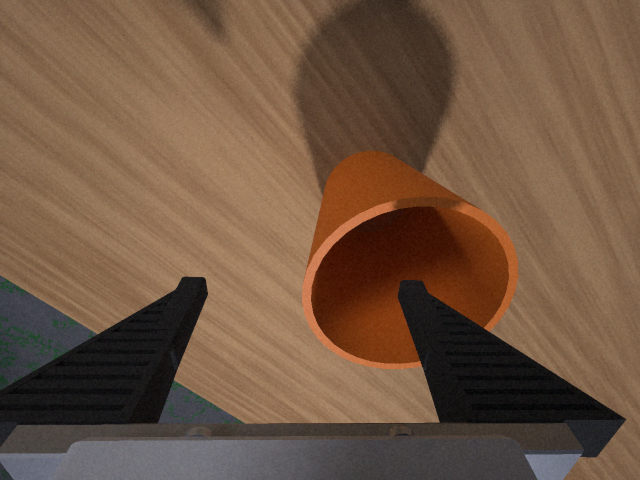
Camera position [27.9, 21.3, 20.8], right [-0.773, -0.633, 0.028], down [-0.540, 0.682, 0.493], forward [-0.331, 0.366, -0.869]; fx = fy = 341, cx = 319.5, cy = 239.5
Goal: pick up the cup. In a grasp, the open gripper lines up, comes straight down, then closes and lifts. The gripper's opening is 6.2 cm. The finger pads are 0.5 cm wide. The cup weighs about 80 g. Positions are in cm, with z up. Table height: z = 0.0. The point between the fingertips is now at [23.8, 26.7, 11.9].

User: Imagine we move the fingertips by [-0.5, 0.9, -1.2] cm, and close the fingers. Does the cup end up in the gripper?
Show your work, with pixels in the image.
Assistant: Open fingertips: [217, 288] and [384, 290]
Their height above the table: 10.7 cm
Way in: clear.
Between the pads: nothing. They close 0.3 cm short of it.
Answer: No

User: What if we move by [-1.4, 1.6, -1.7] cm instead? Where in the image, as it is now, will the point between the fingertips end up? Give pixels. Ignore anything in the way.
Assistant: [308, 302]

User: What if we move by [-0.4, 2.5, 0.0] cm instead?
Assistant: [271, 337]

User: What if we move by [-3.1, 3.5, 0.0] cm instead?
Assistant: [312, 383]

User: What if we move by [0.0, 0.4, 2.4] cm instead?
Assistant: [293, 352]
